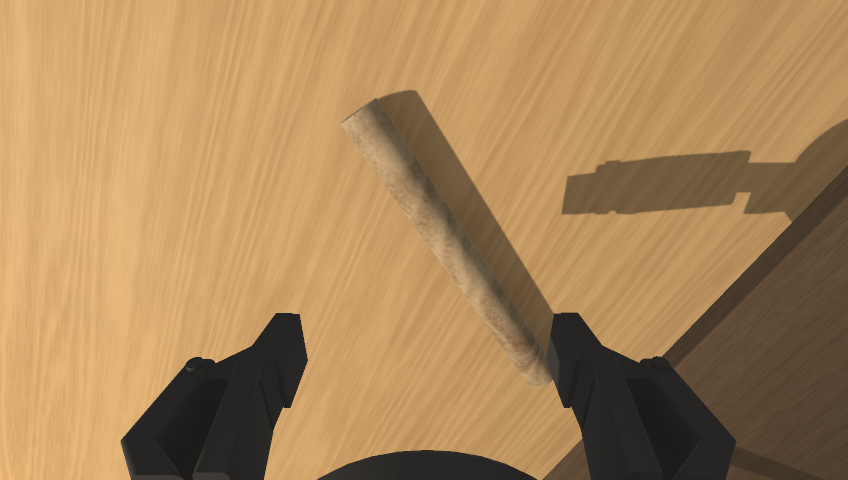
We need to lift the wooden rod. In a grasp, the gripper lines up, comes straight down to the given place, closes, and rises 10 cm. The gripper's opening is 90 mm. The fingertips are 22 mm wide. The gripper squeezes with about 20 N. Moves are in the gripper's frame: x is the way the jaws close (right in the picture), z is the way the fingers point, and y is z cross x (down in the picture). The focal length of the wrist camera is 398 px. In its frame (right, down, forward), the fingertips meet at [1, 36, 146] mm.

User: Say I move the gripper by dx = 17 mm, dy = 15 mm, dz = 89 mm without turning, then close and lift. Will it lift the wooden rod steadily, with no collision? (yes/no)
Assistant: no

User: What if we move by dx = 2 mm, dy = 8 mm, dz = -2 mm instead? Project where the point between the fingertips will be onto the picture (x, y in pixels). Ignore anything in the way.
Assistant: [431, 357]

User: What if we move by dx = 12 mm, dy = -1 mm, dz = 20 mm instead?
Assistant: [455, 303]

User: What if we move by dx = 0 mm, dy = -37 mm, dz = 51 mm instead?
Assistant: [426, 195]

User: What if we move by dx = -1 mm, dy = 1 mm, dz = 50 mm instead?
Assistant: [424, 269]
